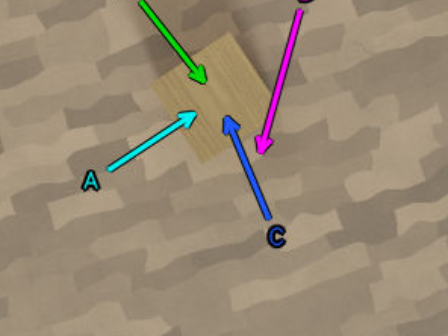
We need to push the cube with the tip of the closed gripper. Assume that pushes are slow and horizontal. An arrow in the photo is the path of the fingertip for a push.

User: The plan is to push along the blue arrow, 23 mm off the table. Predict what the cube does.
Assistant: It slides along with almost no turn.
